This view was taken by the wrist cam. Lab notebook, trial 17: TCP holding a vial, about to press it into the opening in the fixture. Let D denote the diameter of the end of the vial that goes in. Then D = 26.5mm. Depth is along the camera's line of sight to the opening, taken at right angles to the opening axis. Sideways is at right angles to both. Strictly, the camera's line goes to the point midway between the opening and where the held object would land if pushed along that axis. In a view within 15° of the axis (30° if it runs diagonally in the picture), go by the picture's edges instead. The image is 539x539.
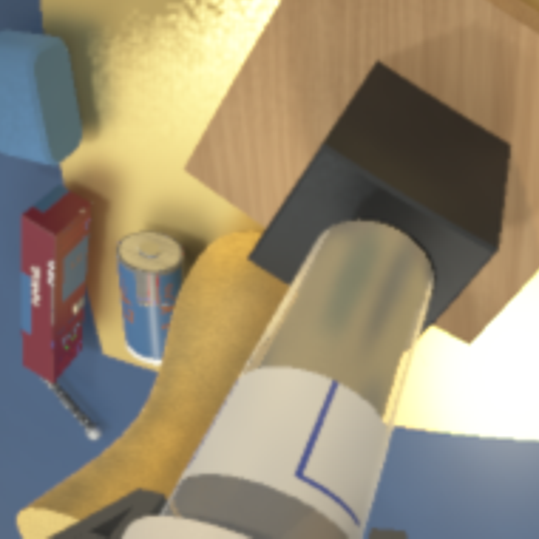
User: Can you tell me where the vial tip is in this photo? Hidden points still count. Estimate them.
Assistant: (372,269)
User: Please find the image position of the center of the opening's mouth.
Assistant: (374,270)
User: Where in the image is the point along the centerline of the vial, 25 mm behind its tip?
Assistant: (342,341)
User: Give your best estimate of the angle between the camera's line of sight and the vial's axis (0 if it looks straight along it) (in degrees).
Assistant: 38.4
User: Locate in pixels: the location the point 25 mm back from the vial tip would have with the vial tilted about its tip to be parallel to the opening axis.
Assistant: (344,342)
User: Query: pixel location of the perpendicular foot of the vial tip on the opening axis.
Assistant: (363,299)
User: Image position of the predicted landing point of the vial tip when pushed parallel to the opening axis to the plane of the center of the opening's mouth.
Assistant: (383,240)
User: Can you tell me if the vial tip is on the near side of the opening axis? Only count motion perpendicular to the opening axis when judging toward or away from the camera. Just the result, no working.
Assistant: yes
